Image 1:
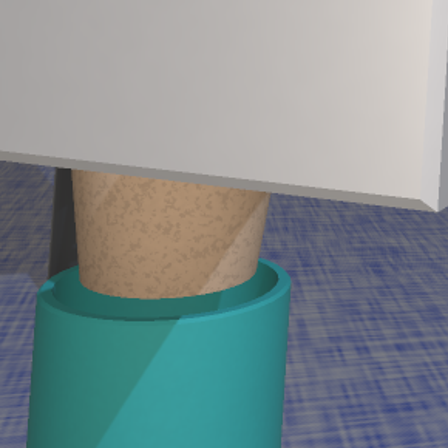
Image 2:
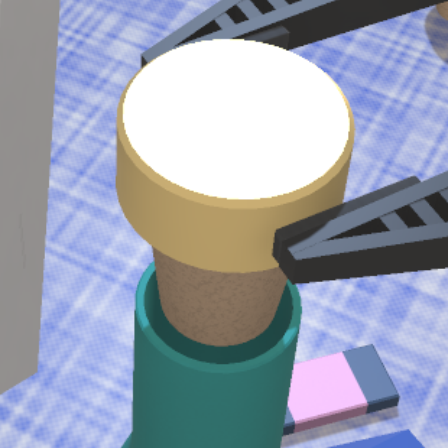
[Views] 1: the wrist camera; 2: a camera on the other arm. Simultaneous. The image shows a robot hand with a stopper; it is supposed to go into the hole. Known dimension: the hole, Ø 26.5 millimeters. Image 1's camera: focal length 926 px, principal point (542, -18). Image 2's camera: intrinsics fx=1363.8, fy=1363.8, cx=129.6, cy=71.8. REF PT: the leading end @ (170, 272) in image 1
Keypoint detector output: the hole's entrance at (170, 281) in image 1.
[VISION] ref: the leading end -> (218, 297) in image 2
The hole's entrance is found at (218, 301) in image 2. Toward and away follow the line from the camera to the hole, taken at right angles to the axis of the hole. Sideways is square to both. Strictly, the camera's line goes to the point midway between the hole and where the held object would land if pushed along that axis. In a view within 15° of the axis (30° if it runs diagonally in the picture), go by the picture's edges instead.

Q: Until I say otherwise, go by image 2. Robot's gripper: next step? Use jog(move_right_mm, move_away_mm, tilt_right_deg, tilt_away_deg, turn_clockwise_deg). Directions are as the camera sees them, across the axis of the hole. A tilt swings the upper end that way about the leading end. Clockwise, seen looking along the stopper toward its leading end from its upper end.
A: jog(0.0, 0.0, 0, 0, 0)
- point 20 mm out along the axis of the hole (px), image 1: (180, 123)
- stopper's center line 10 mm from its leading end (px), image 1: (175, 192)
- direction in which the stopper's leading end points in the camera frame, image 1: [-0.06, 1.00, -0.02]
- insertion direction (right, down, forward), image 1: [-0.06, 1.00, -0.02]
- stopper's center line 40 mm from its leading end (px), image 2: (233, 140)
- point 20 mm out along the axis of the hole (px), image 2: (225, 228)
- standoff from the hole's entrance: 1.1 mm
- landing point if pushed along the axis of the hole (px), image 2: (218, 301)
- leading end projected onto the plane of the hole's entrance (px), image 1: (170, 281)
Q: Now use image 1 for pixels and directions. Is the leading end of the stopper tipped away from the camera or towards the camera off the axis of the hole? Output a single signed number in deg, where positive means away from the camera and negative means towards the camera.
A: 0
